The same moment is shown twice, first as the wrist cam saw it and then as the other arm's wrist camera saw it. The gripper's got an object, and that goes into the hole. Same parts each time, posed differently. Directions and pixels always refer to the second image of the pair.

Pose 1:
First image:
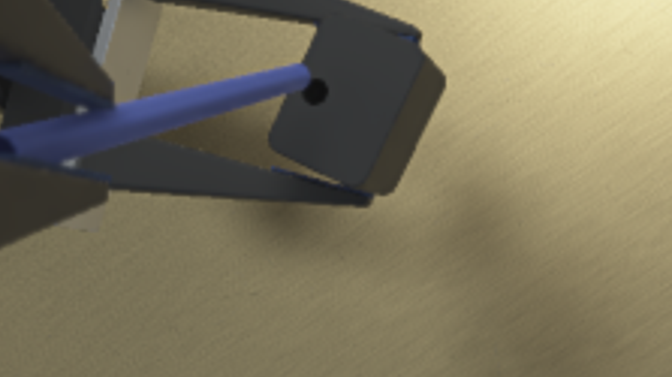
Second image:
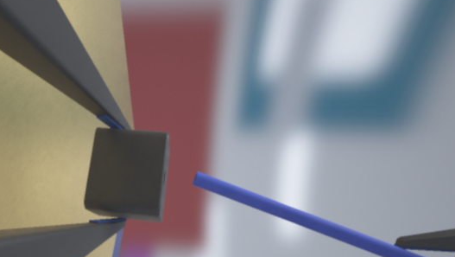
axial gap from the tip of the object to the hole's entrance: 14.4 mm

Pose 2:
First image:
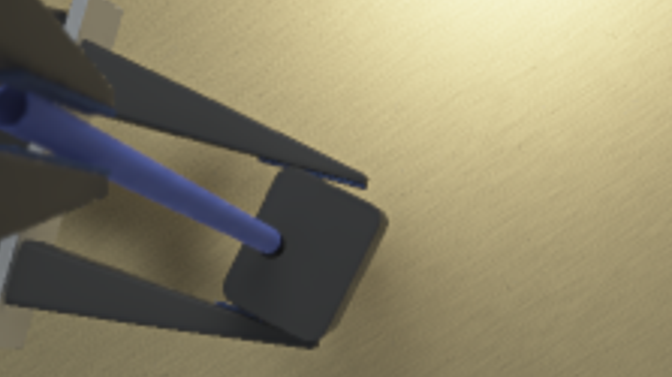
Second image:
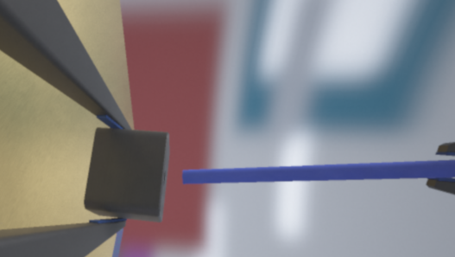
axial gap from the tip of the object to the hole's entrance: 8.8 mm

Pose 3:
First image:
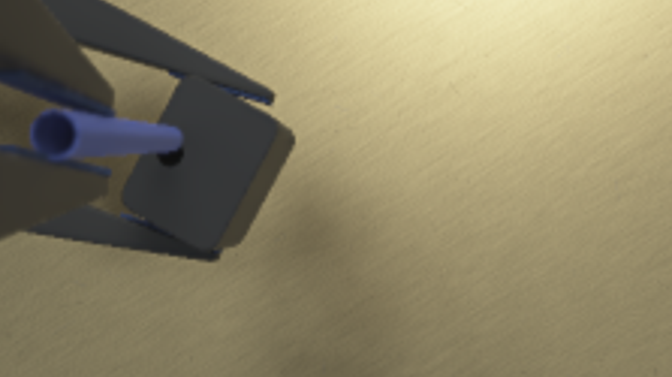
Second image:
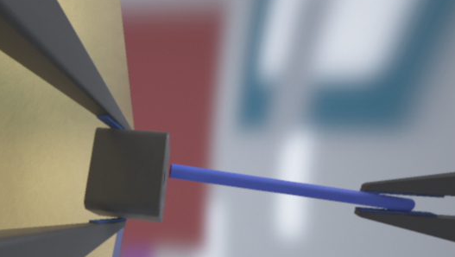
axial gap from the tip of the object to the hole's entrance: 2.4 mm

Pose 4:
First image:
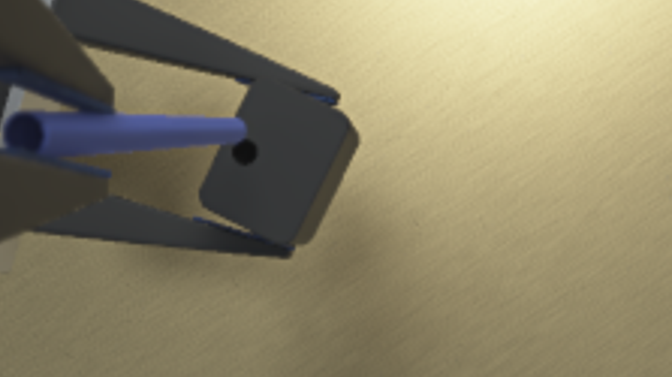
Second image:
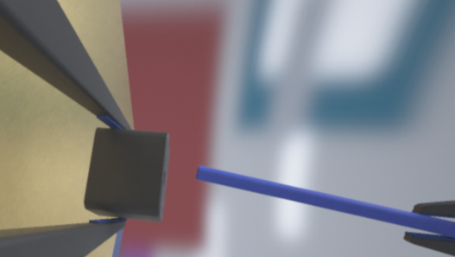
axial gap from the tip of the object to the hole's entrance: 15.3 mm

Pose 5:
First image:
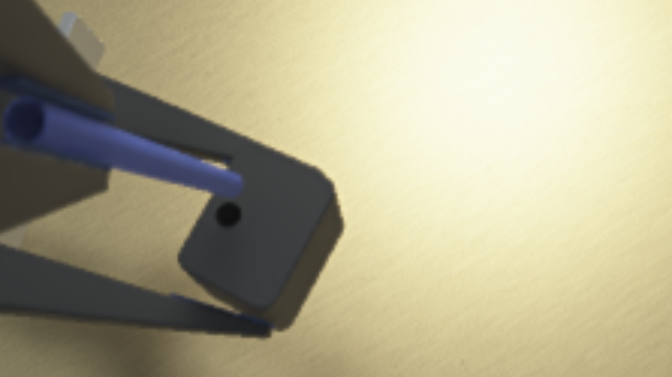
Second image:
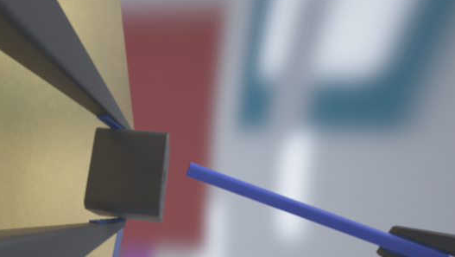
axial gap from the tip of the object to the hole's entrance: 10.8 mm
